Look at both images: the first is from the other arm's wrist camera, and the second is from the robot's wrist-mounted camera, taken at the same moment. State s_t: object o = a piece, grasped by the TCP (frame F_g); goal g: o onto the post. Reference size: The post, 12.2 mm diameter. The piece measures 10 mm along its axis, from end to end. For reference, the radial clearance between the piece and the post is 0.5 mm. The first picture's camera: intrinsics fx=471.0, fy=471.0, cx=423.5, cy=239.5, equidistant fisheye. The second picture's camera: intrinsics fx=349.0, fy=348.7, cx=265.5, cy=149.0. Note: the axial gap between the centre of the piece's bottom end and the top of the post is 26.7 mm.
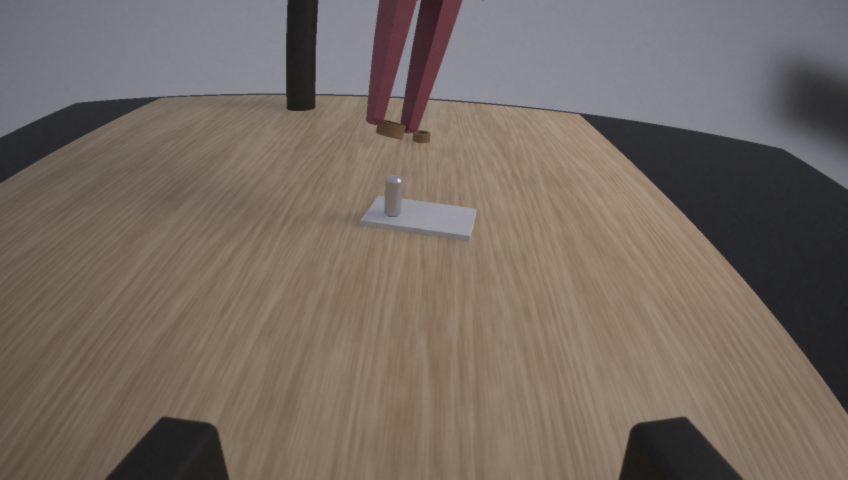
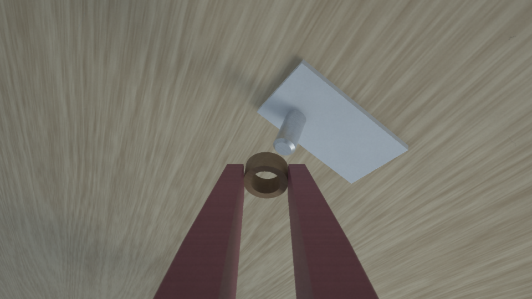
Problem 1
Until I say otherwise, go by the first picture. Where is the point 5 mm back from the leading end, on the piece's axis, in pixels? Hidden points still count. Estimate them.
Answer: (390, 128)

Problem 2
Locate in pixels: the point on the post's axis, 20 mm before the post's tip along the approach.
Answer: (394, 149)

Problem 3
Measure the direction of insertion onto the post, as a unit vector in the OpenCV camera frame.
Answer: [-0.06, 0.87, 0.48]

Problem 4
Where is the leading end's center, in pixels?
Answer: (389, 135)

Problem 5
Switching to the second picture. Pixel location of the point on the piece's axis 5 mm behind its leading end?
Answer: (266, 175)

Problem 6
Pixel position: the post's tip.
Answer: (283, 149)

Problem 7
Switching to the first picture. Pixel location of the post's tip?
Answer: (393, 177)

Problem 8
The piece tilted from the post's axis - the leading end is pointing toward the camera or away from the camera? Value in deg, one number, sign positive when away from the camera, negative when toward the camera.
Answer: -10

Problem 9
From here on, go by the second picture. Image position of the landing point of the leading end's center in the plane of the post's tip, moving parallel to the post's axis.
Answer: (283, 131)

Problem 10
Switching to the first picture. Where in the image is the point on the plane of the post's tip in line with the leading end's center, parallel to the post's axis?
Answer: (387, 171)

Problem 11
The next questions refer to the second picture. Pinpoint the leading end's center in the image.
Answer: (266, 168)

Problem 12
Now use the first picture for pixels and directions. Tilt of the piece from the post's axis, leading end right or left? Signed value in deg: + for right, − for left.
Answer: -12

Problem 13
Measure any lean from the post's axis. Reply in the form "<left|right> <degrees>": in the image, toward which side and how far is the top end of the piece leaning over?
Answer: right 12

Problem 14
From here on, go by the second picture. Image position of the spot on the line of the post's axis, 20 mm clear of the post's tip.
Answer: (271, 175)

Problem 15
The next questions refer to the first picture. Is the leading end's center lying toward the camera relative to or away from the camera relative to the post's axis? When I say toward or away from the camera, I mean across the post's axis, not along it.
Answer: Away

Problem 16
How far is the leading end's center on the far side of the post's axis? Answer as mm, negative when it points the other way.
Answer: +11
